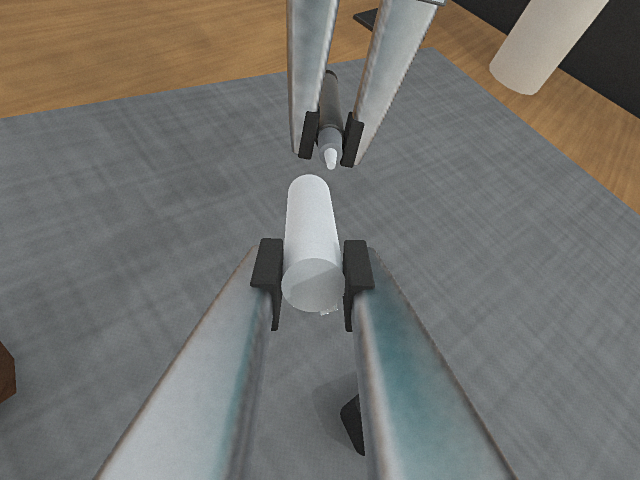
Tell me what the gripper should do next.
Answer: Tilt the grasped pen cap's tail end 2° to the left and 8° further from the camera, pivoting on its leading end. Shift the grasped pen cap 7.8 mm to the right and 9.1 mm nearer to the camera. Then slide it straight on.

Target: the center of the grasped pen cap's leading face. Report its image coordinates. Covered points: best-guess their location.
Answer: [308, 194]

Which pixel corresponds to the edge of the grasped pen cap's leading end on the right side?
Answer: [329, 193]

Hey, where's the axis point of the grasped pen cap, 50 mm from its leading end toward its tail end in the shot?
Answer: [312, 268]

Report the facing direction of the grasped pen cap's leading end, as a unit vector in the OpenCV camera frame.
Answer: [-0.04, -0.46, 0.89]

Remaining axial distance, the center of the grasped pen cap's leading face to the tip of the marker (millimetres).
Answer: 3.6 mm

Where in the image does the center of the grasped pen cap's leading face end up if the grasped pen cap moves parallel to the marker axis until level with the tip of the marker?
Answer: [309, 189]

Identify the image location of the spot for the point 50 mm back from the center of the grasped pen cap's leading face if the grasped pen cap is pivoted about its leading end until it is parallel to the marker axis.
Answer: [304, 292]
